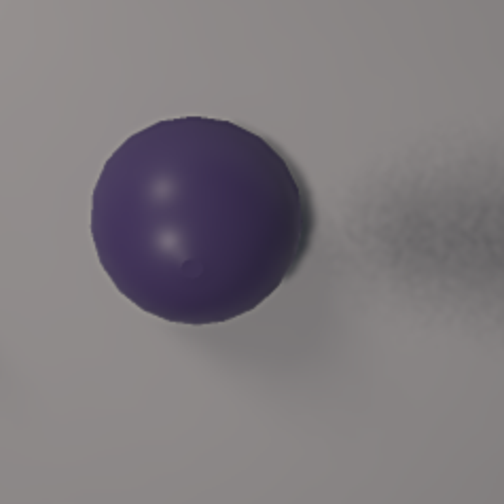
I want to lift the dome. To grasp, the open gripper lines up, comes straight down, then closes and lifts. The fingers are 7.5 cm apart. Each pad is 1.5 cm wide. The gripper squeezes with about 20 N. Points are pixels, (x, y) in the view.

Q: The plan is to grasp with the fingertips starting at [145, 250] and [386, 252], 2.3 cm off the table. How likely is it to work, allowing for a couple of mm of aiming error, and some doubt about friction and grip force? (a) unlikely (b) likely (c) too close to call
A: a
